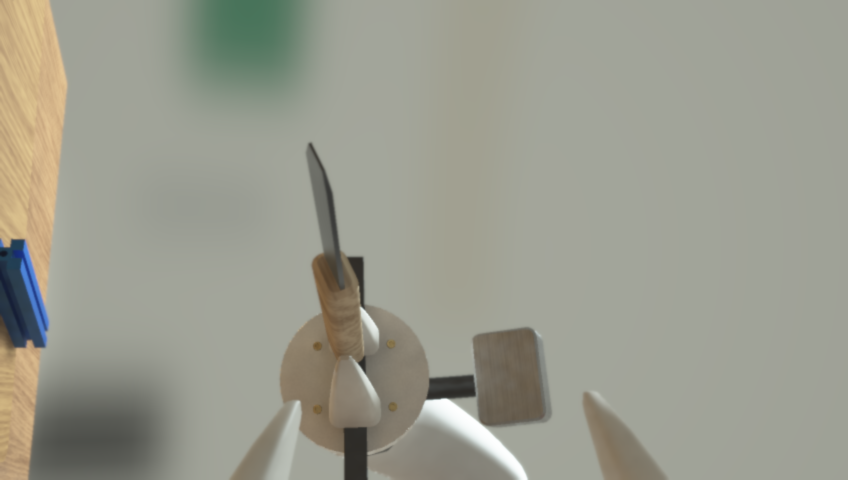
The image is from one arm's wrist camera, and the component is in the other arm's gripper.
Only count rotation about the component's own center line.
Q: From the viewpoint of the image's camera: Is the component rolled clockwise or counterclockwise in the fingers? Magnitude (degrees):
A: counterclockwise, 23 degrees
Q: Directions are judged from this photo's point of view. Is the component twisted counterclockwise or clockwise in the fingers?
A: counterclockwise
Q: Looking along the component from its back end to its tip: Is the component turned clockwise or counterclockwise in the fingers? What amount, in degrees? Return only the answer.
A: clockwise, 23 degrees
